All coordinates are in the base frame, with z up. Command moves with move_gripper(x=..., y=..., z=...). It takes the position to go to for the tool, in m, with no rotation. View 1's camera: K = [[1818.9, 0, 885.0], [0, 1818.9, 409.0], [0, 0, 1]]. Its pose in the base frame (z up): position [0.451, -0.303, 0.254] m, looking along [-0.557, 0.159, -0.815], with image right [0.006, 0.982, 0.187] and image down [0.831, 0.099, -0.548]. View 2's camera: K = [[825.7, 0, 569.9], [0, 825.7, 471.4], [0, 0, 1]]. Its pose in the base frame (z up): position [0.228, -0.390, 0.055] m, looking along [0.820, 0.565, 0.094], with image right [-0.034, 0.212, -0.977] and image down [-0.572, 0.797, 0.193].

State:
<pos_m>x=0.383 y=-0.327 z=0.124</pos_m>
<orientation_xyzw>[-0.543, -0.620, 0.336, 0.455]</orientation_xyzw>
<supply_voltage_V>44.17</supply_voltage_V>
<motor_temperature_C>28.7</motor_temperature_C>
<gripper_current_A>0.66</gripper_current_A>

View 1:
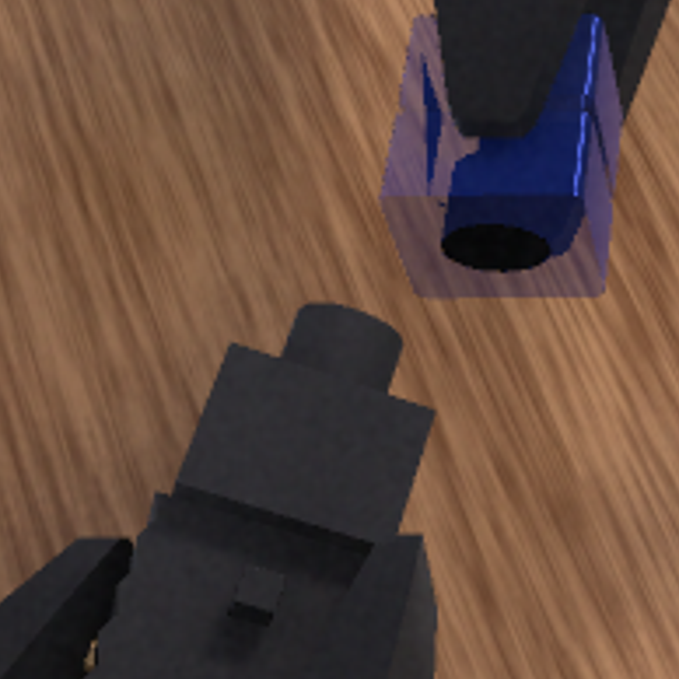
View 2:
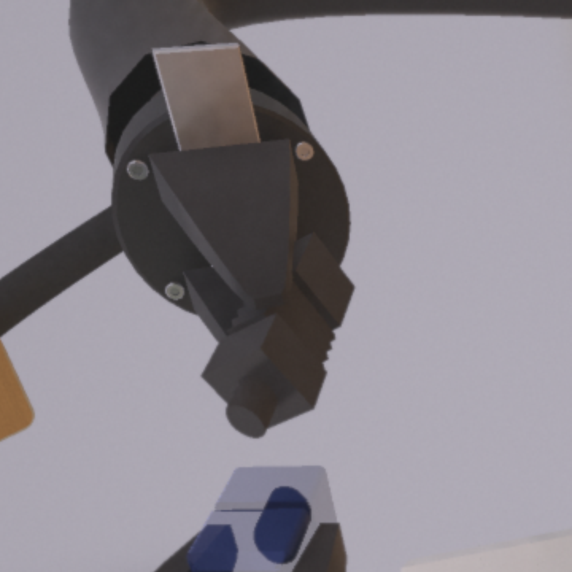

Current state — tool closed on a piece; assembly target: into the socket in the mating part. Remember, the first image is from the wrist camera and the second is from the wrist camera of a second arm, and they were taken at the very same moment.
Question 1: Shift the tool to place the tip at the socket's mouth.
move_gripper(x=0.366, y=-0.317, z=0.115)
